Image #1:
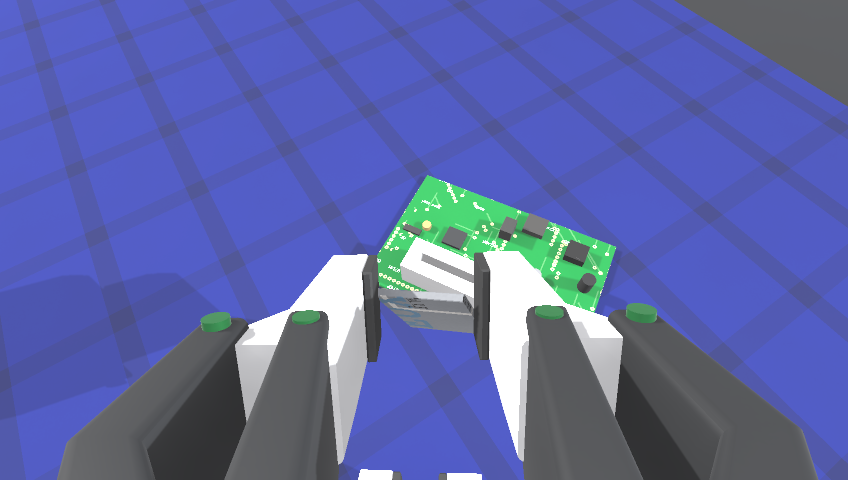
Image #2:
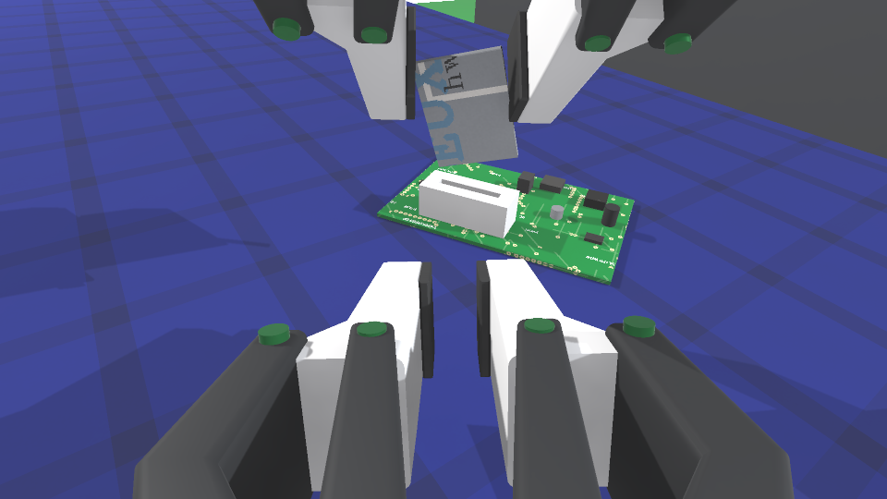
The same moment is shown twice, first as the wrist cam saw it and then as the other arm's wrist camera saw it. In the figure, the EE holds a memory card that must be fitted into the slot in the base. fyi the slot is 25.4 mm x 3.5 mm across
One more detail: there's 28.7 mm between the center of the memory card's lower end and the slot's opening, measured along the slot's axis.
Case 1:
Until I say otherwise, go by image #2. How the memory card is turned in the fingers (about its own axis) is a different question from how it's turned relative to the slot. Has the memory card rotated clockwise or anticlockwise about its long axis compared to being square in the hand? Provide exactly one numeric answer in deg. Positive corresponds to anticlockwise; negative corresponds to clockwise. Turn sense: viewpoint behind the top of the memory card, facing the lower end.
-11

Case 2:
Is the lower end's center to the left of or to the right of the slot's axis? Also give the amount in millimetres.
Right, 2.2 mm

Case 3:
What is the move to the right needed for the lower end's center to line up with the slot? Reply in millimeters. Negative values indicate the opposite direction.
-2.2

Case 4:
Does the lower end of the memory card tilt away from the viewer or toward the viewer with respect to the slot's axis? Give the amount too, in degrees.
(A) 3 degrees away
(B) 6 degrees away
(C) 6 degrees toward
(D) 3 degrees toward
B

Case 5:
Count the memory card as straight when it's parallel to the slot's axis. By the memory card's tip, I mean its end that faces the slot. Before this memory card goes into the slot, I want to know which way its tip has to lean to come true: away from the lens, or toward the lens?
Toward the lens

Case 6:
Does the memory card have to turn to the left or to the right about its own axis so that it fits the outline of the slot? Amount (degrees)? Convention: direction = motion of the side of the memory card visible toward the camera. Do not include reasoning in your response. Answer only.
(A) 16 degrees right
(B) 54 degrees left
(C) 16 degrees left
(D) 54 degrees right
C

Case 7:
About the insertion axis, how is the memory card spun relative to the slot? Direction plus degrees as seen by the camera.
CCW 16°

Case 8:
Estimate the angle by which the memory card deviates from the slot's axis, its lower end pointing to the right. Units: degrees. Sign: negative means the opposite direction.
15

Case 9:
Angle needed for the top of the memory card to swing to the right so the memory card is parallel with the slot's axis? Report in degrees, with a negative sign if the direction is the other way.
15

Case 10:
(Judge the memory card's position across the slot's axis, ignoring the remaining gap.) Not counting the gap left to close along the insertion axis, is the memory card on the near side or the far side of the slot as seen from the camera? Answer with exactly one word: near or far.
near

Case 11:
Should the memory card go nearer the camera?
No

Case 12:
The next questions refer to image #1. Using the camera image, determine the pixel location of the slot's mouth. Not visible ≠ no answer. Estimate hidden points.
(448,268)

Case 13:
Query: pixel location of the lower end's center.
(447,327)

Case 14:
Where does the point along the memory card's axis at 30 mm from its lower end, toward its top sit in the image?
(419,297)

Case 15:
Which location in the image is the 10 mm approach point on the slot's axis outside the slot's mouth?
(448,256)

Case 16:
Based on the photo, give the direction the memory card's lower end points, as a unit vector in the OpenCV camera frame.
[0.29, 0.43, 0.86]

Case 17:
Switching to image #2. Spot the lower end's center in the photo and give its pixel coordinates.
(478,160)

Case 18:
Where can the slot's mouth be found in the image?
(469,187)

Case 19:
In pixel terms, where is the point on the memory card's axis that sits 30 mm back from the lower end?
(457,62)

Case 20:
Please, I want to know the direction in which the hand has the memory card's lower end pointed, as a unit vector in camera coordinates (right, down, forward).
[0.22, 0.74, 0.63]

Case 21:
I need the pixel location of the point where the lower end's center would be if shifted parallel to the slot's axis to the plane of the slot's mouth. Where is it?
(471,239)

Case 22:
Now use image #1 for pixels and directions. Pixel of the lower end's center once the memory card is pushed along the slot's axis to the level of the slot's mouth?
(445,354)
